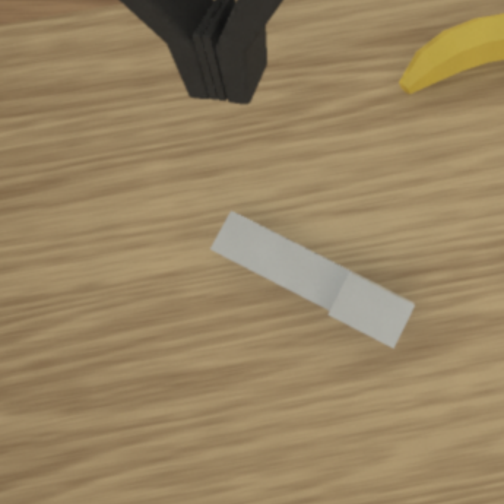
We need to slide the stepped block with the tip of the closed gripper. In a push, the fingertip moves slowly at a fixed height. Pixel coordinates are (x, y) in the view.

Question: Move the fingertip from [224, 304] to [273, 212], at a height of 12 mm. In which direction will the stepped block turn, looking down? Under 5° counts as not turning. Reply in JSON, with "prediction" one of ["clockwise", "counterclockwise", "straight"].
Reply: {"prediction": "clockwise"}
